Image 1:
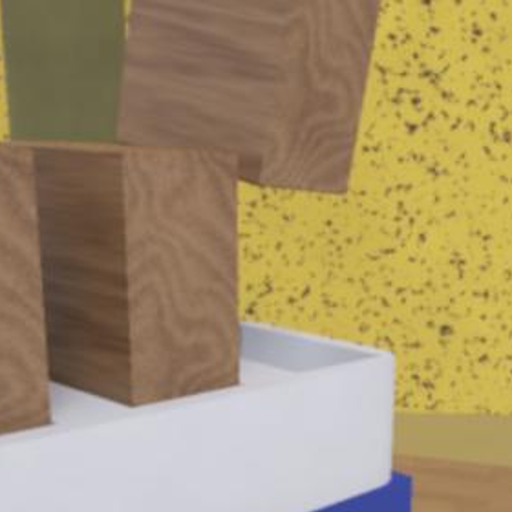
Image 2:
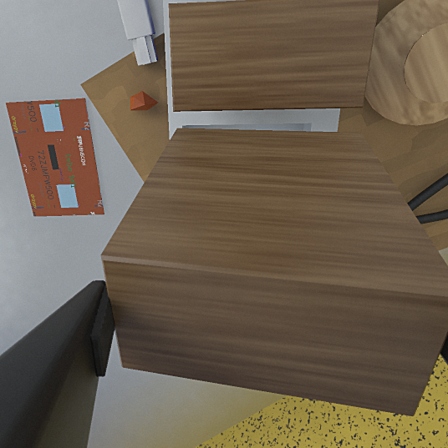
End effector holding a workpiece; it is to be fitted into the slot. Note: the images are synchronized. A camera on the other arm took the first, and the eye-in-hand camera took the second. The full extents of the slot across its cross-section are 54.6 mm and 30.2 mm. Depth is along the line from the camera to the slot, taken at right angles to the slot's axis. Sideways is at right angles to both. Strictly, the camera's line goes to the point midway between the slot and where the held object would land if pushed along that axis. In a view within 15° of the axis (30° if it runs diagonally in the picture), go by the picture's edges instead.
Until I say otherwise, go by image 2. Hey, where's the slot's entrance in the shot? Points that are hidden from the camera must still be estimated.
(244, 157)
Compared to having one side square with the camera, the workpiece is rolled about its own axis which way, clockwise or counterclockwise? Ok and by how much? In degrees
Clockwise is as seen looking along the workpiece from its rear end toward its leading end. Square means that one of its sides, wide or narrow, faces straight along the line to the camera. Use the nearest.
Clockwise, 2 degrees
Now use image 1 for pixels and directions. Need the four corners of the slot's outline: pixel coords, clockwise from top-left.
(156, 337), (242, 324), (382, 355), (298, 373)
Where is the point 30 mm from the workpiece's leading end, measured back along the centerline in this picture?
(247, 38)
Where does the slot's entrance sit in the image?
(267, 346)
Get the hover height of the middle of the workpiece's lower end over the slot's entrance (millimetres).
45.6 mm
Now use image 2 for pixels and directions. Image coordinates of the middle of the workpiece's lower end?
(262, 172)
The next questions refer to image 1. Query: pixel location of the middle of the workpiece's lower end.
(229, 168)
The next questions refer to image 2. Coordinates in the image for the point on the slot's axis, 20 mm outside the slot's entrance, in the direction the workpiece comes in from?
(249, 175)
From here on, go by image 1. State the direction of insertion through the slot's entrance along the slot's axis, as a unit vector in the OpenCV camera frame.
[-0.04, 0.96, 0.29]
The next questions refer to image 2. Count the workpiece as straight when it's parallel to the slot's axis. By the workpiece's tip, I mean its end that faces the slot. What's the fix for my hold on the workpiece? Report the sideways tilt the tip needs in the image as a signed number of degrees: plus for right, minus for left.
-9°
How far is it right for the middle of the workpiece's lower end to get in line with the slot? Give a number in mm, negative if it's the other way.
-4.3
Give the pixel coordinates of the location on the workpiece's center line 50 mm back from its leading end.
(260, 288)
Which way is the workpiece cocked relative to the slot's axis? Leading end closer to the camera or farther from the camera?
Closer
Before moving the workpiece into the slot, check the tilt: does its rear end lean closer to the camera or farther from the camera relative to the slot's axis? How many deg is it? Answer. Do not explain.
Farther, 2 degrees
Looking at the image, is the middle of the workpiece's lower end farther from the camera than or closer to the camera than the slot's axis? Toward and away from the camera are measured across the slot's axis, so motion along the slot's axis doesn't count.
Closer
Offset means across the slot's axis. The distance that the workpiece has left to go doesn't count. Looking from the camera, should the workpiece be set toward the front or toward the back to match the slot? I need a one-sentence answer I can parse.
It should be set toward the back.
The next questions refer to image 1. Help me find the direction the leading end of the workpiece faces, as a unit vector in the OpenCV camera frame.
[-0.20, 0.93, 0.31]
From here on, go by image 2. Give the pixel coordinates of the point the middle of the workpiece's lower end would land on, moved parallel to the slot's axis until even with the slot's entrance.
(246, 131)
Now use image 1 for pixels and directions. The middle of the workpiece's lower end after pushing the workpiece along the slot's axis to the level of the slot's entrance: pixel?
(231, 352)
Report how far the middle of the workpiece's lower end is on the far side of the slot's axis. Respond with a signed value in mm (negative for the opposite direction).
-7.5
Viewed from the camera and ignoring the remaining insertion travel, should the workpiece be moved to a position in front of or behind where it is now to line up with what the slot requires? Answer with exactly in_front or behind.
behind
